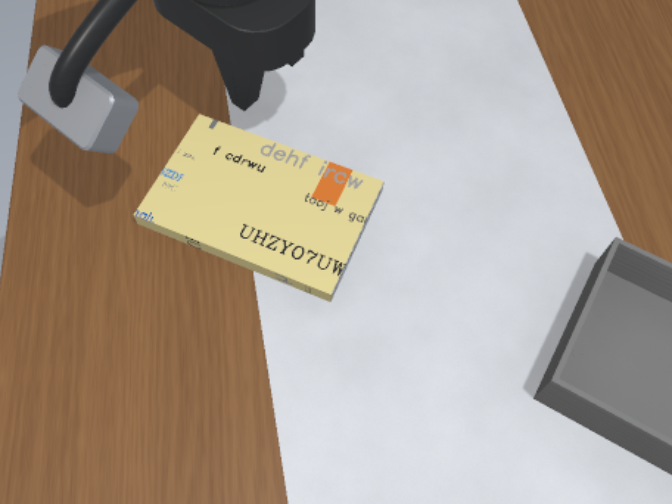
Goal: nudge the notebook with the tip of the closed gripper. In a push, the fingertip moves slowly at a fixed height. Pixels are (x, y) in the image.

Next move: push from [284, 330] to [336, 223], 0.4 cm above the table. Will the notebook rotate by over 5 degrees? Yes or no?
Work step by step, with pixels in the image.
In the image, it goes mostly up.
The center of mass is at [261, 202].
The push's line passes right of the center of mass.
Pushing up, right of the center of mass, turns it counterclockwise.
Answer: Yes
